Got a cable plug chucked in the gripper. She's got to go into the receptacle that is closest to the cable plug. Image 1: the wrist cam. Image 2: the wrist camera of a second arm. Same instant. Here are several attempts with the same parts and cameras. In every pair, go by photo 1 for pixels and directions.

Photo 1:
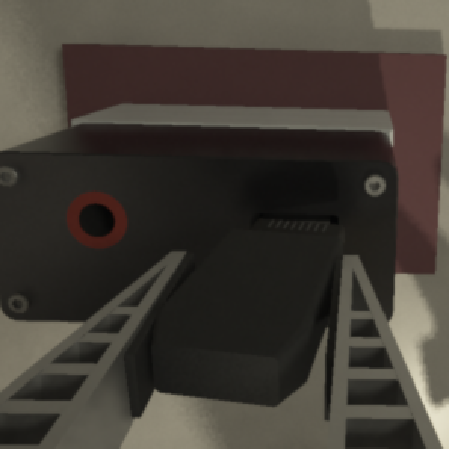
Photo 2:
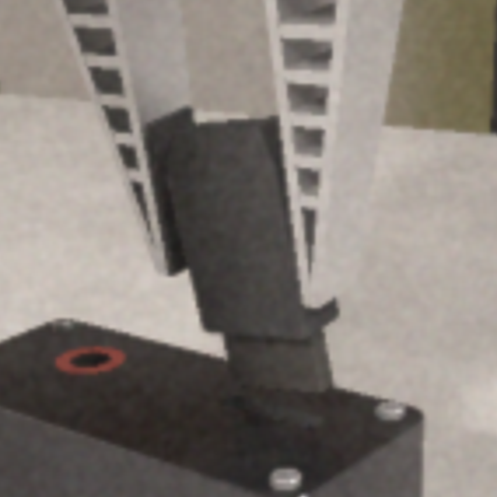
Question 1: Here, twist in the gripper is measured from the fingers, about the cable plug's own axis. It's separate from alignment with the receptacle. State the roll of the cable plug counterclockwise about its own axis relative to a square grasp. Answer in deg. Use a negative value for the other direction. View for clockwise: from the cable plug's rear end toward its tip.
0

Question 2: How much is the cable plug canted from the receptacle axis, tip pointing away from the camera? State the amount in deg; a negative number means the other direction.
-7
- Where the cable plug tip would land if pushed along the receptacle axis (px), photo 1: (303, 222)

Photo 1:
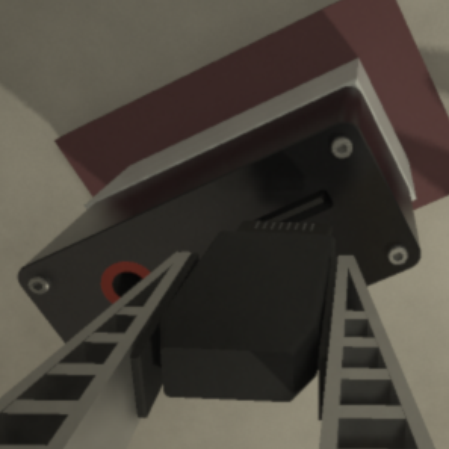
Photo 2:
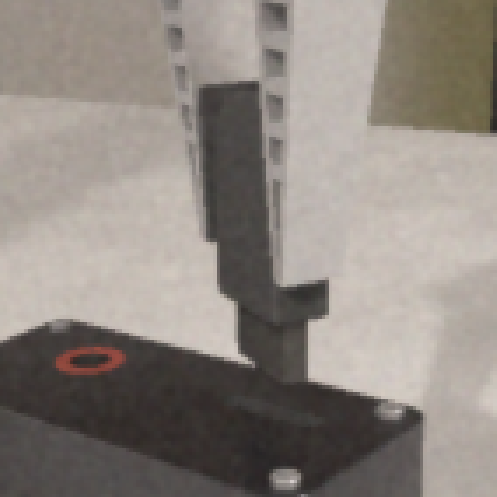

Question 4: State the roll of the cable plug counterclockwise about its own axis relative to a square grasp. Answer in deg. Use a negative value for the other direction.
0

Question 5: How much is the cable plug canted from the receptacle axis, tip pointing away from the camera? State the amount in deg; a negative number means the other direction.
+2
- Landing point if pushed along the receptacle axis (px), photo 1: (292, 213)
